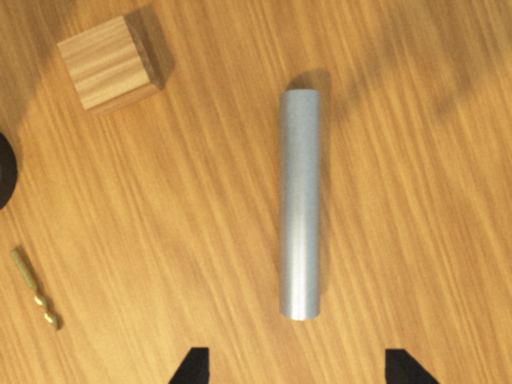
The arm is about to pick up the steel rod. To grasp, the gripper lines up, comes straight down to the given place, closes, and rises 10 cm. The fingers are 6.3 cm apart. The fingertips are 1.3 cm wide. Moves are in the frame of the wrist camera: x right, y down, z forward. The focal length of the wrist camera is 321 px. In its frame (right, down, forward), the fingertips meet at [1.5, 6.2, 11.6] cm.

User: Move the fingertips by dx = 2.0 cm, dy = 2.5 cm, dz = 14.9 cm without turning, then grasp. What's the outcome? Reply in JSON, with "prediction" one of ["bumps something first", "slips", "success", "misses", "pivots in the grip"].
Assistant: {"prediction": "pivots in the grip"}

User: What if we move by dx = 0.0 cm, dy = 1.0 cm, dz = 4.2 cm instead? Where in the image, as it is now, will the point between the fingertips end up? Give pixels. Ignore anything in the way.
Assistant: [285, 338]

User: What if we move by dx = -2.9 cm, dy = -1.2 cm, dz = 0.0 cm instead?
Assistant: [216, 330]

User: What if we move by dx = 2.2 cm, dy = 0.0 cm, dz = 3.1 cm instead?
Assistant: [334, 326]

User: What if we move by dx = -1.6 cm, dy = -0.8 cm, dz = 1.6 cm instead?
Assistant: [252, 321]

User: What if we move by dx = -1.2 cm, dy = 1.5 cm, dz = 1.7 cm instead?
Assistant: [263, 377]

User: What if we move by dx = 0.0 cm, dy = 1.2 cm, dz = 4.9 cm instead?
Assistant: [284, 336]

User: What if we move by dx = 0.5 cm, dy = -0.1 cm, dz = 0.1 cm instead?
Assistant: [310, 360]
